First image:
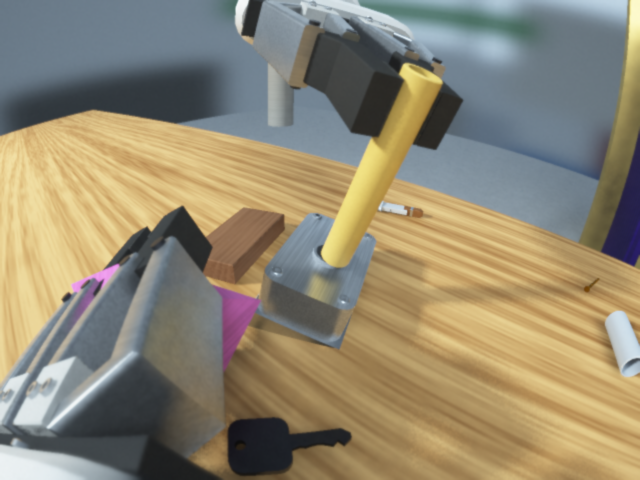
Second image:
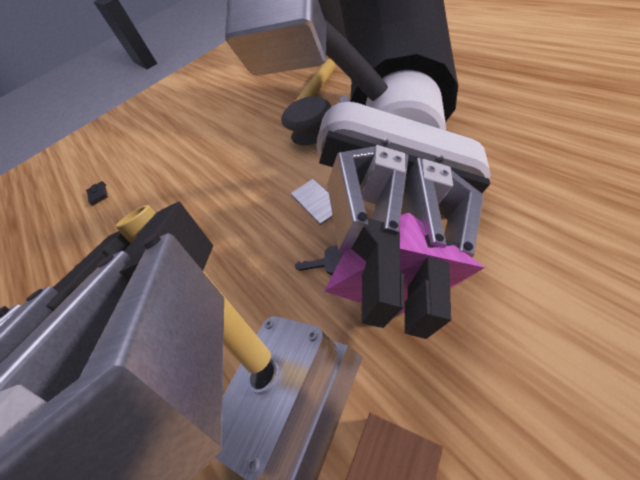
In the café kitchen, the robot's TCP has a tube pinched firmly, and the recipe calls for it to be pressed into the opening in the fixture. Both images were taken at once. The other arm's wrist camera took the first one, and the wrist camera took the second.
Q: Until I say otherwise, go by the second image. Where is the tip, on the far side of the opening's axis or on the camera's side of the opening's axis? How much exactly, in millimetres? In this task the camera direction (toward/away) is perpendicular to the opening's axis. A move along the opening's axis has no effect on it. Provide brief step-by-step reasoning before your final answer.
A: The second image: tip at [258, 360], opening at [261, 374]
The first image: tip at [335, 255], opening at [330, 253]
Let g be the gap along the axis, d the offset away from the second image's camera, and s the offset downward in the second image
s ≈ -4.3 mm
In the second image it looks 4.9 mm out along the axis: 0.68 g + 0.73 d + 0.01 s = 4.9
In the first image it looks -0.2 mm out along the axis: 0.83 g - 0.13 d + 0.54 s = -0.2
Solving: g = 3.2 mm, d = 3.8 mm
Final answer: 3.8 mm to the far side
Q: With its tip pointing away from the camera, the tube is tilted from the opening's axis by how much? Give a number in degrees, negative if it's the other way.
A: -7
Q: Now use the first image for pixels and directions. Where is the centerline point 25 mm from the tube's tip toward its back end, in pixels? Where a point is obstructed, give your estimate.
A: [355, 216]
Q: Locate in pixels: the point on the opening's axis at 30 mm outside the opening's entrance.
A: [349, 198]
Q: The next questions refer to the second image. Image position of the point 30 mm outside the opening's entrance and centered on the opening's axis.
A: [222, 347]
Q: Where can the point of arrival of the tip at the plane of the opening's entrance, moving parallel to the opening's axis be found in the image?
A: [262, 363]
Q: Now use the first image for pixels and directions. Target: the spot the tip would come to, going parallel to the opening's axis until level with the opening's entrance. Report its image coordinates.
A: [333, 261]
